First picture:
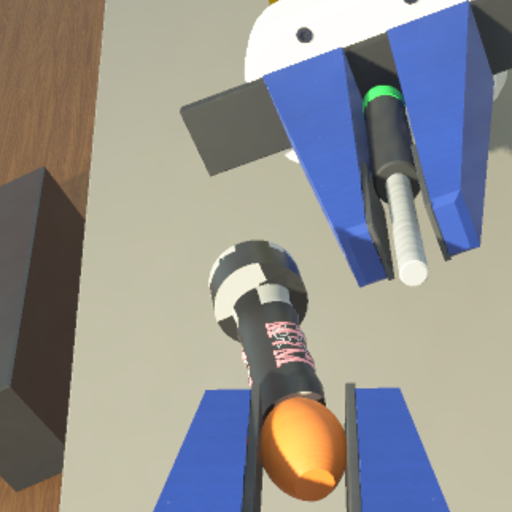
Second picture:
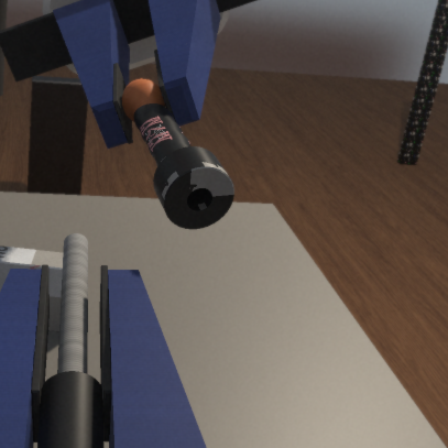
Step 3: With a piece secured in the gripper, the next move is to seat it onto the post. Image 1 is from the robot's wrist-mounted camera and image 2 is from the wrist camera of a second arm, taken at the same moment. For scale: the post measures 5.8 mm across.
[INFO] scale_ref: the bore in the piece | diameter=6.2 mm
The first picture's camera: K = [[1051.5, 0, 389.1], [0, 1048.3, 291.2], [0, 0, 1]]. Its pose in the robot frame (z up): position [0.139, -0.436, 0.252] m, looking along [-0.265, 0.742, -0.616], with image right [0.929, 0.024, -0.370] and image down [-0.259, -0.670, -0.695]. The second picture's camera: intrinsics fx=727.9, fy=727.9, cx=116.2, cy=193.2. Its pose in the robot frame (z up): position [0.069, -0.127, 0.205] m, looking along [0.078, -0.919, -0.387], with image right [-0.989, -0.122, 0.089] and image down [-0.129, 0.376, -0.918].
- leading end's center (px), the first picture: (254, 280)
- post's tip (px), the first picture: (414, 274)
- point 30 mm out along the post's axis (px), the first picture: (429, 355)
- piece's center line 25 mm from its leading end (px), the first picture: (273, 344)
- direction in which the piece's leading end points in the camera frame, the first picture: [-0.24, -0.45, 0.86]
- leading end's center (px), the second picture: (199, 199)
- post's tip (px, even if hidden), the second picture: (75, 242)
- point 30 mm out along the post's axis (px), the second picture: (77, 175)
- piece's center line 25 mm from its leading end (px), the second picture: (171, 149)
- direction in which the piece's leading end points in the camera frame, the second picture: [0.20, 0.51, -0.83]
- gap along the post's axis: 2.3 mm
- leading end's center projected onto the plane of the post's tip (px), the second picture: (201, 204)
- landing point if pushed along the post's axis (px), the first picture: (255, 274)
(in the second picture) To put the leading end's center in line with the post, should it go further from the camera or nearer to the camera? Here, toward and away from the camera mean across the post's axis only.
further
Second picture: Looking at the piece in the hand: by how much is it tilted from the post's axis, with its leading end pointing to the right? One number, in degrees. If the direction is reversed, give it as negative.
+10
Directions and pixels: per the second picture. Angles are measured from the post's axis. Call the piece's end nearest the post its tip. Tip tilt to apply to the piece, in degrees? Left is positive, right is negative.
+10°
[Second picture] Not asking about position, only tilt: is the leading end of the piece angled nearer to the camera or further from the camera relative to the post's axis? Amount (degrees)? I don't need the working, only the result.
1° nearer
